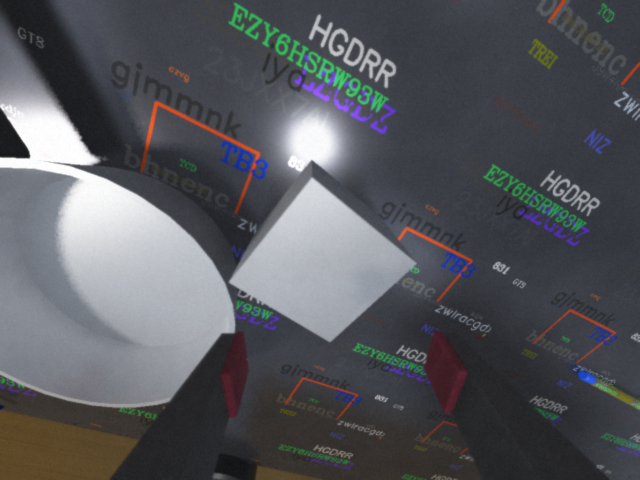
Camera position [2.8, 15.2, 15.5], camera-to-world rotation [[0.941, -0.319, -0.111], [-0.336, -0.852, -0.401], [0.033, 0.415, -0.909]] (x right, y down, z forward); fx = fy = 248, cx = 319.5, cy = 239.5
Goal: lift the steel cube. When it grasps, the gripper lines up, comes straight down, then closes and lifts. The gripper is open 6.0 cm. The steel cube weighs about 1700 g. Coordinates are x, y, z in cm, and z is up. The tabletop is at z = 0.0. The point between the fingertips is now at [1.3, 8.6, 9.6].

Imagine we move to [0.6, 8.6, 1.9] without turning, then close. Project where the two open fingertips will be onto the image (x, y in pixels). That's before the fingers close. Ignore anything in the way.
[266, 250] and [364, 251]

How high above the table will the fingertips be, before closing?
1.9 cm

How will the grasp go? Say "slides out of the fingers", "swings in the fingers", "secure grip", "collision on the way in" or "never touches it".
collision on the way in

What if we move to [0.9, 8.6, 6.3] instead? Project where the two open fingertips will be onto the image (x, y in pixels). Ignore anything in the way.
[255, 293] and [388, 294]

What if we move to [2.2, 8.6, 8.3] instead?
[277, 316] and [437, 315]
